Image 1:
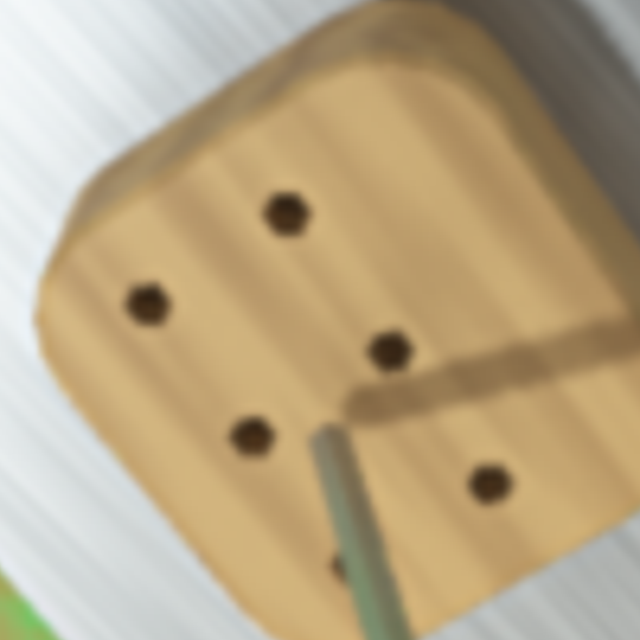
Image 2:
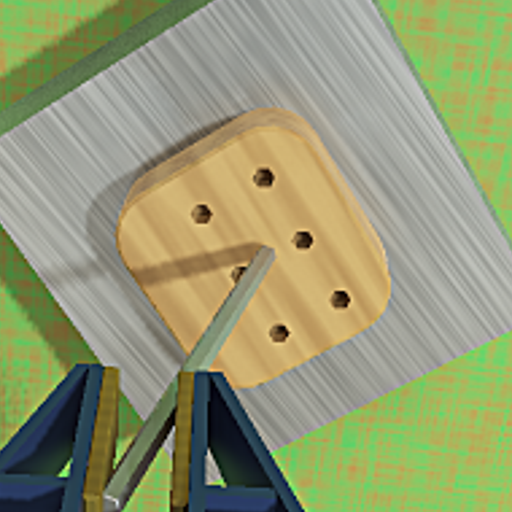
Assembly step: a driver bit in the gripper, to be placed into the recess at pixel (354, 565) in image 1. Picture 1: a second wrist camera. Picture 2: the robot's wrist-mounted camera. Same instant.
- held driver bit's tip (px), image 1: (330, 441)
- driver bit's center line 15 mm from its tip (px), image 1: (361, 546)
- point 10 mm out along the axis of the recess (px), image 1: (345, 637)
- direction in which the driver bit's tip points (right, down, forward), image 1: [-0.22, -0.55, 0.80]
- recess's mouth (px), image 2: (263, 178)
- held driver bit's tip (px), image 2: (266, 254)
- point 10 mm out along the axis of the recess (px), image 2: (262, 198)
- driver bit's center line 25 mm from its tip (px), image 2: (228, 314)
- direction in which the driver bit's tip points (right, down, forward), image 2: [0.26, -0.41, 0.87]
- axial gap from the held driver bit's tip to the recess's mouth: 3.3 mm
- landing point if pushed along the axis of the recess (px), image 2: (267, 246)
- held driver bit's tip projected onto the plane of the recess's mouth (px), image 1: (333, 420)
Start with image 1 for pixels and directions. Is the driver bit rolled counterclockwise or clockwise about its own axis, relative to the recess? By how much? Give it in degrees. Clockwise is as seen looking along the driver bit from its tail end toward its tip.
Hard to tell from this view: probably between 41 degrees clockwise and 9 degrees clockwise. A closer look or another angle would help.
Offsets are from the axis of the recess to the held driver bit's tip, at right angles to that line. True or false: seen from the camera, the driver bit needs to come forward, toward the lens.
False
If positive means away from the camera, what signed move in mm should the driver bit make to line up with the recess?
+11.0 mm
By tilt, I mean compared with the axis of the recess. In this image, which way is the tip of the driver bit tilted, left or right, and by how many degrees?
Left, 11 degrees
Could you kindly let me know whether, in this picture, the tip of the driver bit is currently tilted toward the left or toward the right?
The tip is tilted toward the left.
